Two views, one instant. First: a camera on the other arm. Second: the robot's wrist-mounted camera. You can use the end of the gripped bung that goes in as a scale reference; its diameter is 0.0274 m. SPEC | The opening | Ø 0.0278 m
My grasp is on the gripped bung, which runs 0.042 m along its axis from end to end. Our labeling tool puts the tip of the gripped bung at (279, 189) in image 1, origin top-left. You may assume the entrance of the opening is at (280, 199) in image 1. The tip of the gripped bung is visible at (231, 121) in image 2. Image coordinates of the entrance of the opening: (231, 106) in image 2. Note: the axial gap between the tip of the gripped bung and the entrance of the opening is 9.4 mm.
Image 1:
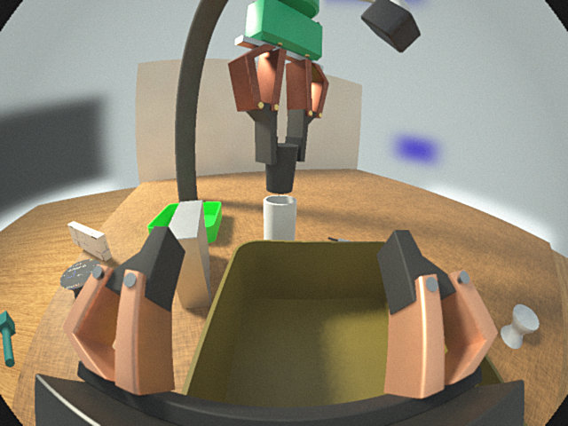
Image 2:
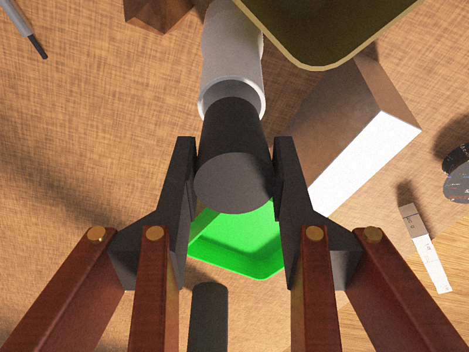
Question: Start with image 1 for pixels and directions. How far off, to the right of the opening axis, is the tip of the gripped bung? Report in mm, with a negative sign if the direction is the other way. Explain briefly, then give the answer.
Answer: Tip at (279, 189), opening at (280, 199)
Gap along the axis ≈ 9.4 mm
Pushed straight in, it lands at (279, 199)
Its miss has a component of 1.3 px to the left
Scale that way ≈ 1.06 px/mm
Offset = 1.3 / 1.06 = 1.2 mm
Answer: -1.2
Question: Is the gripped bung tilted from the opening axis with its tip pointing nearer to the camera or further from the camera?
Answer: Further
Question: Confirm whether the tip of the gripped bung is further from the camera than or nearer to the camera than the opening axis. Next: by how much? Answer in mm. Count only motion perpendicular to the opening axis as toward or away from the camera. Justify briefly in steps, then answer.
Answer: Image 1: tip at (279, 189), opening at (280, 199)
Image 2: tip at (231, 121), opening at (231, 106)
Let g be the gap along the axis, d the offset away from image 1's camera, and s the offset to the right in image 1
s ≈ -1.3 mm
In image 1 it looks 9.3 mm out along the axis: 0.96 g + 0.29 d = 9.3
In image 2 it looks 0.2 mm across the axis (right is positive): -0.68 d - 0.74 s = 0.2
Solving: g = 9.3 mm, d = 1.1 mm
Answer: Further, 1.1 mm
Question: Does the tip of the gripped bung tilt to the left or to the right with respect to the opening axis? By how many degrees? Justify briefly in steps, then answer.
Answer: Tip at (279, 189)
30 mm back along its center line: (281, 158)
If it were straight, that would be at (280, 157)
The difference has a component of 0.9 px to the right
At about 1.11 px/mm, that's 0.9 / 1.11 = 0.8 mm
Its back end leans asin(0.8 / 30) = 2° that way, so its tip points to the left
Answer: Left, 2 deg
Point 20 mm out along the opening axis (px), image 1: (280, 178)
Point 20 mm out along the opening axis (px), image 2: (230, 133)
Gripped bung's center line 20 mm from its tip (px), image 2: (233, 148)
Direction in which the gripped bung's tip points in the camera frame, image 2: [-0.04, -0.65, 0.76]
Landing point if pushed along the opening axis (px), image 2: (231, 109)
